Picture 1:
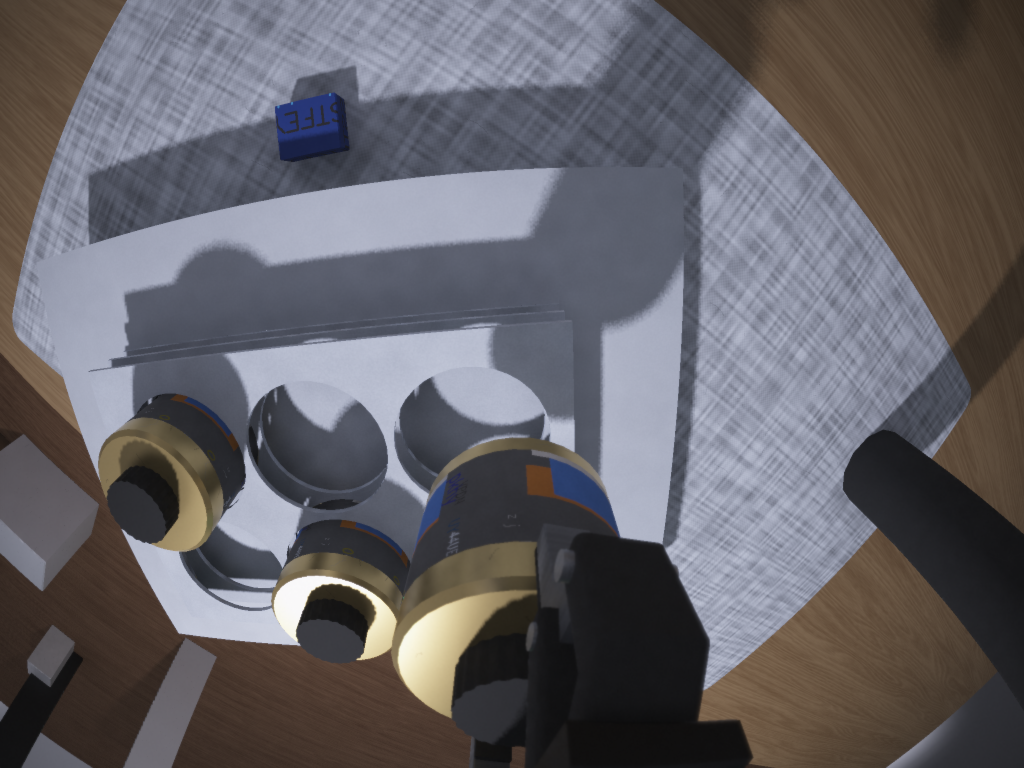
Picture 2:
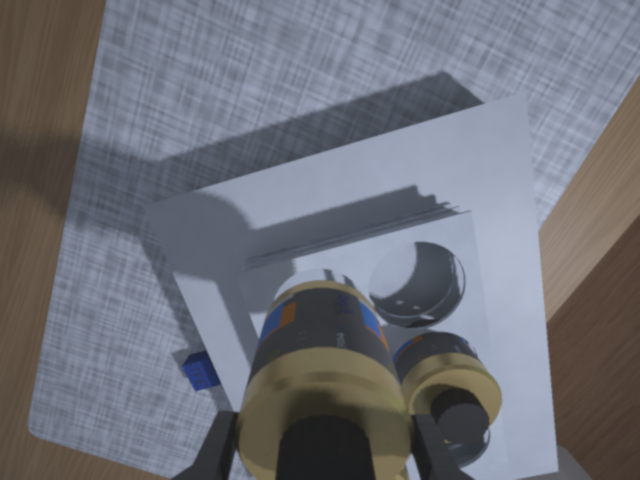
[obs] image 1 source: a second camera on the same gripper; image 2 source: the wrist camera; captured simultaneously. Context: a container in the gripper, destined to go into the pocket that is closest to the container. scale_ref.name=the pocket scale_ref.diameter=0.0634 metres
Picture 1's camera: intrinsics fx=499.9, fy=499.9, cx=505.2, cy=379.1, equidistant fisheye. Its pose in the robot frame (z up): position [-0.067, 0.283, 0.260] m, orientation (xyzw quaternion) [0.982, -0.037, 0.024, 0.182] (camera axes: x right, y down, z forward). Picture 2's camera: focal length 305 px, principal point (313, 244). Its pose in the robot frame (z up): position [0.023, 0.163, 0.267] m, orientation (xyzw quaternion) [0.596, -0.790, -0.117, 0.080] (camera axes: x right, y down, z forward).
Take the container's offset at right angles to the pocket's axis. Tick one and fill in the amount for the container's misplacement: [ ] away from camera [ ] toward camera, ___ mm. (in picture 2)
Toward camera, 15.1 mm
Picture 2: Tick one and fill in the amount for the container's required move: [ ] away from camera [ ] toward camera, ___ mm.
Away from camera, 15.1 mm
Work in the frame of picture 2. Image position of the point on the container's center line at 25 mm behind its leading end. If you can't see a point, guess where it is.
(322, 363)
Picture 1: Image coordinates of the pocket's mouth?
(472, 441)
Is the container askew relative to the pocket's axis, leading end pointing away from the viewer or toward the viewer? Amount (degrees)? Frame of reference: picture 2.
4° toward
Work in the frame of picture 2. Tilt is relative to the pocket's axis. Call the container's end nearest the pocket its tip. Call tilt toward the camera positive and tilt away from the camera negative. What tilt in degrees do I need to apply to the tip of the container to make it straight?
-4°
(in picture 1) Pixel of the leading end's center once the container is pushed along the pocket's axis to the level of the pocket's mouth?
(508, 448)
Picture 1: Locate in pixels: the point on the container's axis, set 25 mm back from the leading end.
(519, 565)
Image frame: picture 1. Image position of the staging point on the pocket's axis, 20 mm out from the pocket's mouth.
(472, 466)
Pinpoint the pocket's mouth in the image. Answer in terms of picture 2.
(319, 312)
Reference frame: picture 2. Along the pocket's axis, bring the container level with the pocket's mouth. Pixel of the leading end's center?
(320, 291)
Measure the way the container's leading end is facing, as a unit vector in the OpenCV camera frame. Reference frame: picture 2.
[0.01, -0.35, 0.94]
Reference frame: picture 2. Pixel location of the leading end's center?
(321, 329)
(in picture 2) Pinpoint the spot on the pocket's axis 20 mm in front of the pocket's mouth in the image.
(319, 328)
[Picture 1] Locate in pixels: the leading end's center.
(517, 515)
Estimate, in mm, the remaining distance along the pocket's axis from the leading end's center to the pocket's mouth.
45.3 mm
